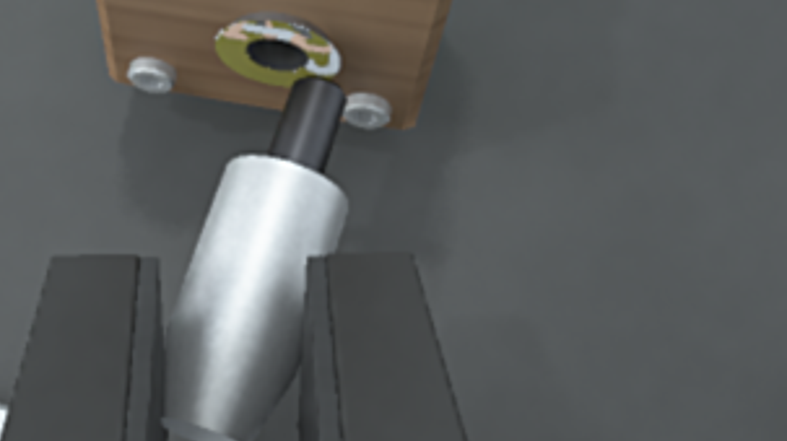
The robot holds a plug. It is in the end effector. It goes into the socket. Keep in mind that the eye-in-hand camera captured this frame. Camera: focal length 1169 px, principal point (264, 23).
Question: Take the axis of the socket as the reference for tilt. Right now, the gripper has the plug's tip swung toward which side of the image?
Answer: Right
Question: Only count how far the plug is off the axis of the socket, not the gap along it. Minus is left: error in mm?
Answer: 4.7 mm
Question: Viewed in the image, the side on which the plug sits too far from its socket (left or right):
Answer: Right
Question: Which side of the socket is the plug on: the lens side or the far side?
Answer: the far side
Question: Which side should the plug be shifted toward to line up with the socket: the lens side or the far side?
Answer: the lens side
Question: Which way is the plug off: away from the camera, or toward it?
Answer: away
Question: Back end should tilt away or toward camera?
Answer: toward
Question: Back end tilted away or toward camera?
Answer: away
